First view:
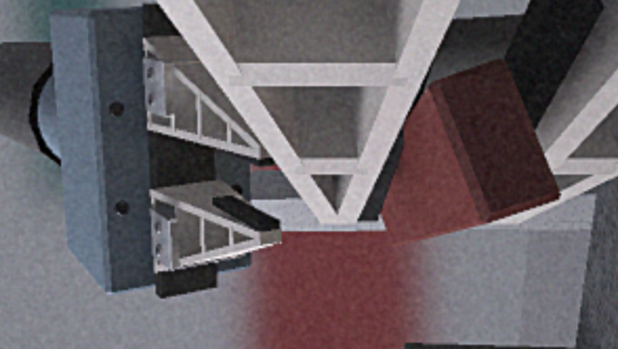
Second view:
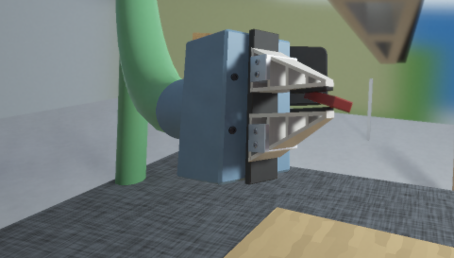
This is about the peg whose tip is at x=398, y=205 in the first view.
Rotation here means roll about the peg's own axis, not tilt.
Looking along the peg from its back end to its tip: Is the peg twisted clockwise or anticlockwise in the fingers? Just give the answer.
anticlockwise
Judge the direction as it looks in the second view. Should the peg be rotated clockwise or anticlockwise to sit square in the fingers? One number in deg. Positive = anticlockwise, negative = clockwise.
18
